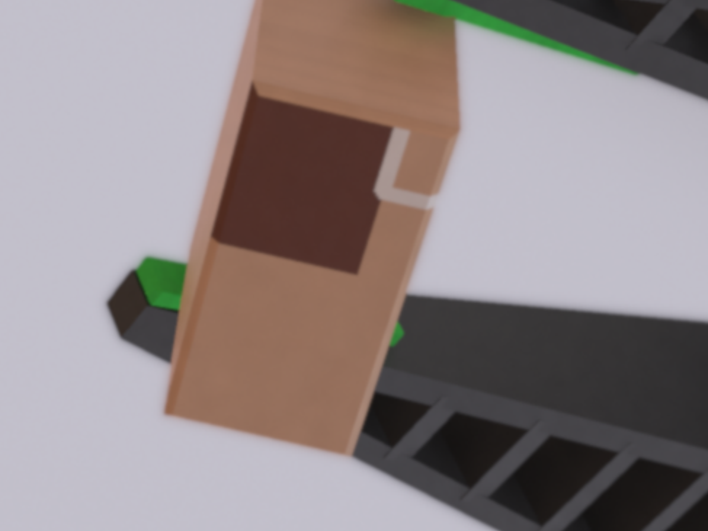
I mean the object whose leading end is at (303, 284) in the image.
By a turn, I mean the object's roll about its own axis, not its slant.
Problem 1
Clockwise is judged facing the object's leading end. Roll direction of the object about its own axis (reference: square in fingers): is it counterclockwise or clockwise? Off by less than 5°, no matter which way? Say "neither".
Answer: counterclockwise
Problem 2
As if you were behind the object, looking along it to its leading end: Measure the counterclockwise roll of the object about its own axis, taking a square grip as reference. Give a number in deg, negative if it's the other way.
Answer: -20
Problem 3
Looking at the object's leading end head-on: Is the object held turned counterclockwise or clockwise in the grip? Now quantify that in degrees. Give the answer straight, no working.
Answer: 20° counterclockwise
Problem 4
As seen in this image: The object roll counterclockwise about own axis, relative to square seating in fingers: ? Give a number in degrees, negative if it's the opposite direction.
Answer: 20
